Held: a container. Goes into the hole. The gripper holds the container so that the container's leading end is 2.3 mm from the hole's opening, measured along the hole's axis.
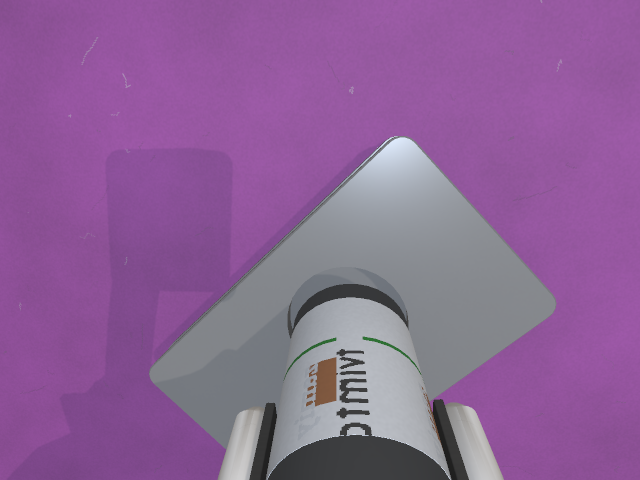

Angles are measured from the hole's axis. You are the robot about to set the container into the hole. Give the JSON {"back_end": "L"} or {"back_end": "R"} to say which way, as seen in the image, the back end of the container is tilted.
{"back_end": "R"}
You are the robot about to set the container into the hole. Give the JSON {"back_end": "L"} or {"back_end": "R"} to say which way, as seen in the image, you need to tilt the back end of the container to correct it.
{"back_end": "L"}
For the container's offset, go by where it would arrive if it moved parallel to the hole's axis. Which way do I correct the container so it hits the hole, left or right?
left
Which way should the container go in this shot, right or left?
It should go left.
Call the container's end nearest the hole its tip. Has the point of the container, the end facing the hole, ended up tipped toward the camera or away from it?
Toward the camera
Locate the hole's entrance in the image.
(346, 324)
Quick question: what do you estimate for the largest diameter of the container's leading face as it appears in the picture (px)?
97 px
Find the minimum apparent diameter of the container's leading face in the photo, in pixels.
81 px
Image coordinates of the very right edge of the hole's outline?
(408, 329)
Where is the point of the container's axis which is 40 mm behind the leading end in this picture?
(356, 469)
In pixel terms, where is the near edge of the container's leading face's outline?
(353, 287)
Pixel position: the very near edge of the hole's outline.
(350, 267)
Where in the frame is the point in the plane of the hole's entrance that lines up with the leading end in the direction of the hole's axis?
(350, 325)
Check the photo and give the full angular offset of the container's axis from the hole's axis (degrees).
9°
